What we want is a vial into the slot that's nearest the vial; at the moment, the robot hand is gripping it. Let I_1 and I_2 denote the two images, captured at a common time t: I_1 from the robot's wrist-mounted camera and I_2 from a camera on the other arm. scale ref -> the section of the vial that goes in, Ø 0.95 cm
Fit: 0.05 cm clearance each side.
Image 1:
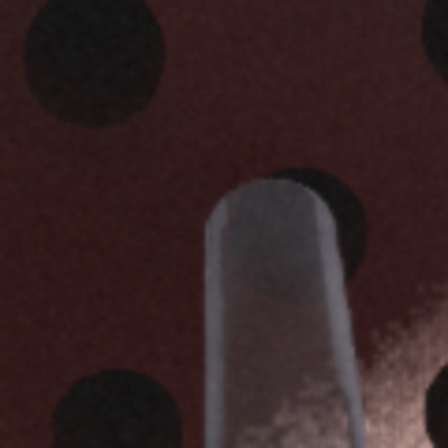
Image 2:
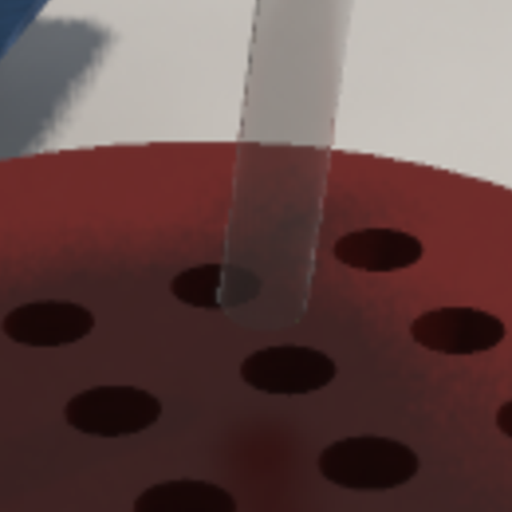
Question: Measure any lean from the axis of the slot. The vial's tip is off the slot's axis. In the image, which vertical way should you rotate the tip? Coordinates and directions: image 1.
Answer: Down
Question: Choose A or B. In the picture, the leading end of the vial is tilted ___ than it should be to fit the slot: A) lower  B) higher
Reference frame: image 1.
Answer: B
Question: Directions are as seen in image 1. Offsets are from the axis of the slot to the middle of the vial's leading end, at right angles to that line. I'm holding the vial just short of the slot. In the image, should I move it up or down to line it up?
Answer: down
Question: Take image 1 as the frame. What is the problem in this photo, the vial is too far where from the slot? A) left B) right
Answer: A
